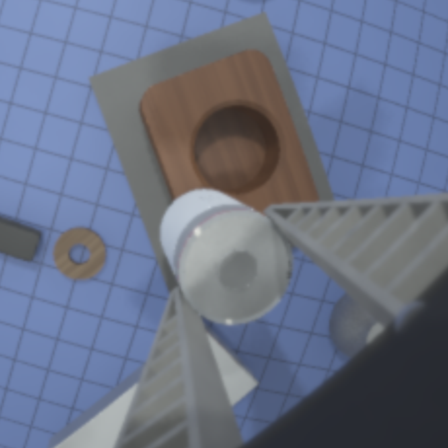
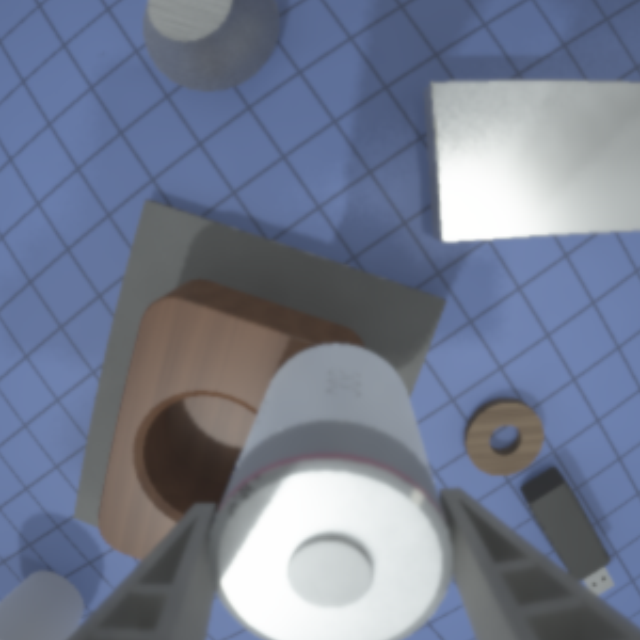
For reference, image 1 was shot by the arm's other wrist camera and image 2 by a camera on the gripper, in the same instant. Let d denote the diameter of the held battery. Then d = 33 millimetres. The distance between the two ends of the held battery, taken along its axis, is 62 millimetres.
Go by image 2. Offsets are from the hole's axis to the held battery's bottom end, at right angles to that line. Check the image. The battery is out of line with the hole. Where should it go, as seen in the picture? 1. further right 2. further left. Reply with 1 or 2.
2
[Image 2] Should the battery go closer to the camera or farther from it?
Farther
